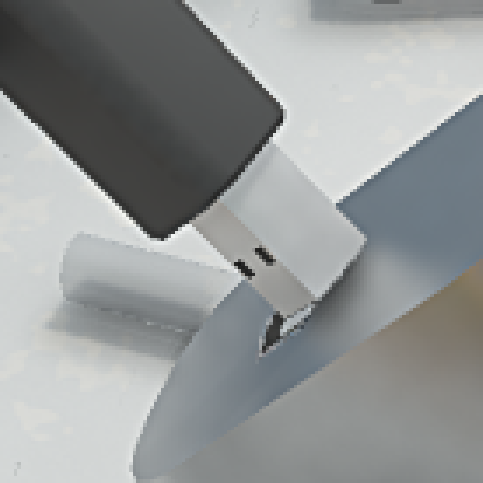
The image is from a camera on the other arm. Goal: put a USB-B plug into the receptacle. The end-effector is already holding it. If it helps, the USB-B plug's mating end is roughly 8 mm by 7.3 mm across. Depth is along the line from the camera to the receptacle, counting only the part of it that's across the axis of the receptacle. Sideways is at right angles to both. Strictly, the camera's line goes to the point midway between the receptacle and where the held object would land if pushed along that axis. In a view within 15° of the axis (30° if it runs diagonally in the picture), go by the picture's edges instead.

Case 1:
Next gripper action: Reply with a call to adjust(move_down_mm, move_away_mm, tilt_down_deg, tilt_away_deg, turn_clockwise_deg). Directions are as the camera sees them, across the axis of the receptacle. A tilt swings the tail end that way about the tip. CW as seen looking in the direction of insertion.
adjust(3.4, 4.8, 6, -5, -9)
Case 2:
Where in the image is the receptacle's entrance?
(295, 309)
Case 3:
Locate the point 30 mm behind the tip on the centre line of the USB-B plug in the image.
(59, 12)
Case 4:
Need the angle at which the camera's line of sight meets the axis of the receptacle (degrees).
75°
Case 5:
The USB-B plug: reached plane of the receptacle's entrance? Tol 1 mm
yes
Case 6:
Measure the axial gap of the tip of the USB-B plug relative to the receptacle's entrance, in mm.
0.7 mm
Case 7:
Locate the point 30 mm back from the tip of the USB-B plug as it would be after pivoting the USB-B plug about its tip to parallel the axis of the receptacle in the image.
(35, 43)
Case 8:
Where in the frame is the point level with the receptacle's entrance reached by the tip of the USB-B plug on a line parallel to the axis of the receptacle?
(330, 288)
